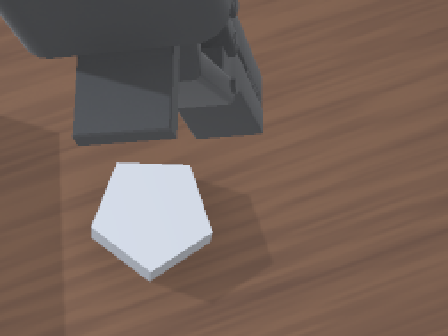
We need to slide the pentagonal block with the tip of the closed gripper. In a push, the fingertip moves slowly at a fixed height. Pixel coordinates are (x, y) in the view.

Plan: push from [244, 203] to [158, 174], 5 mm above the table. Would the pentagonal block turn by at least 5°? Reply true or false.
true

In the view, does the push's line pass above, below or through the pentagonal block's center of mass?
Above it

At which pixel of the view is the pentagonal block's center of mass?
[151, 216]
